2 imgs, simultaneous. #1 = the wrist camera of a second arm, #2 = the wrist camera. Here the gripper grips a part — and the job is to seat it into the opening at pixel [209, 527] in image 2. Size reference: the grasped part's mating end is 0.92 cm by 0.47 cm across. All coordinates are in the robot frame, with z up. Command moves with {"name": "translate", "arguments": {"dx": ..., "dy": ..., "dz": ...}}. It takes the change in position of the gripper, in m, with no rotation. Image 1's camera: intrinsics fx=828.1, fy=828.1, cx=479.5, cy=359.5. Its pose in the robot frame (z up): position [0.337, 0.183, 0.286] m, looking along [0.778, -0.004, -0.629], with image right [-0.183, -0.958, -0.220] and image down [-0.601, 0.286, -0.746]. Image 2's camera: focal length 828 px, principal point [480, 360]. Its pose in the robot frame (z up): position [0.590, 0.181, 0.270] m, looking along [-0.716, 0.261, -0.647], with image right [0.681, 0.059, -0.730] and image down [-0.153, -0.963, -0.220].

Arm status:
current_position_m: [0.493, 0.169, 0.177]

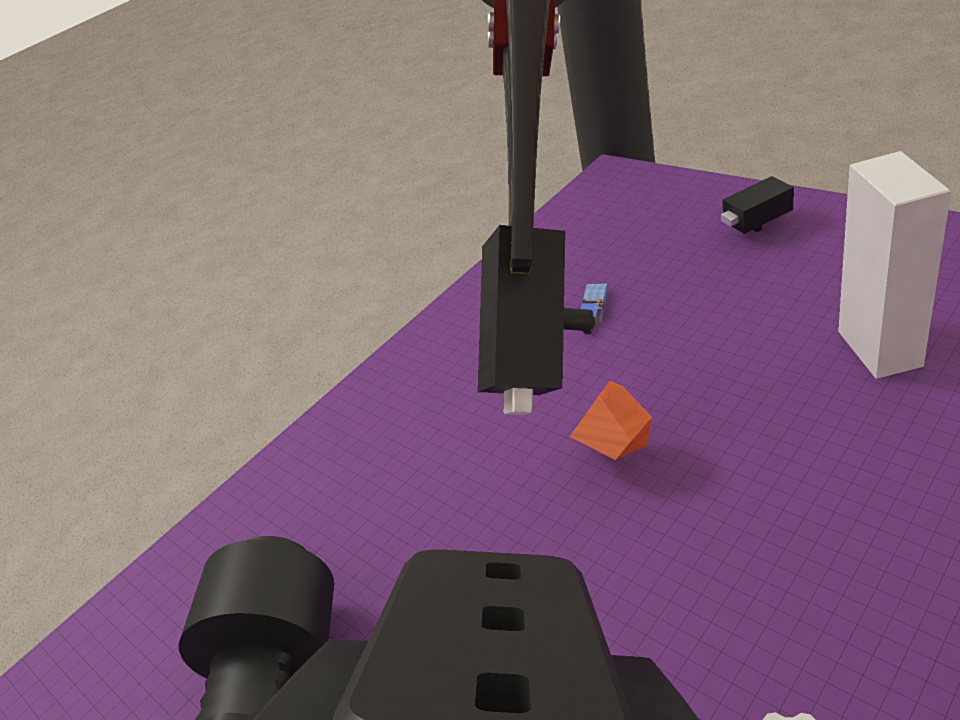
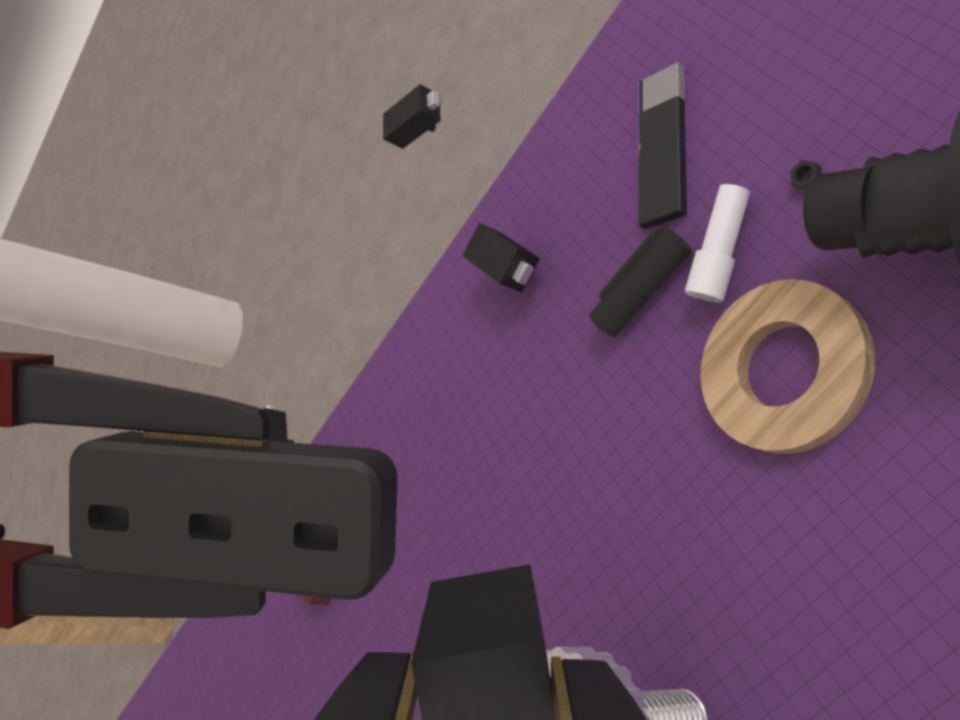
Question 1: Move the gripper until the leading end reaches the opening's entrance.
{"name": "translate", "arguments": {"dx": -0.067, "dy": 0.012, "dz": 0.026}}
